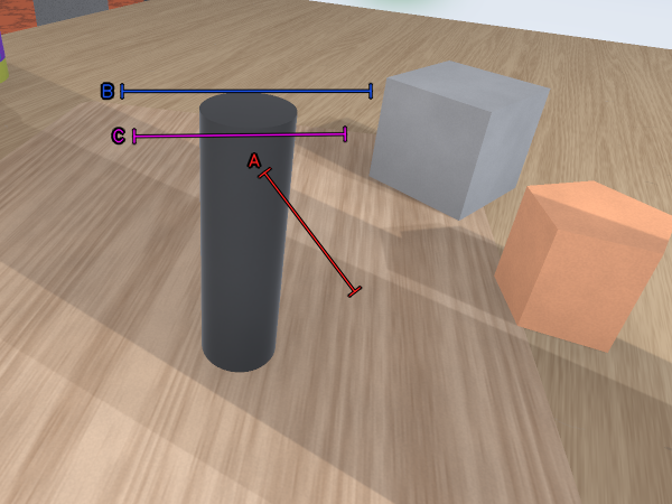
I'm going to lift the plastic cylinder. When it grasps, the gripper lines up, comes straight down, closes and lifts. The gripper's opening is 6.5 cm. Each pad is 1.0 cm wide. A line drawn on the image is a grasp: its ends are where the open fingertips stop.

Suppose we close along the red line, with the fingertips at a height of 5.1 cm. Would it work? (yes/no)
no
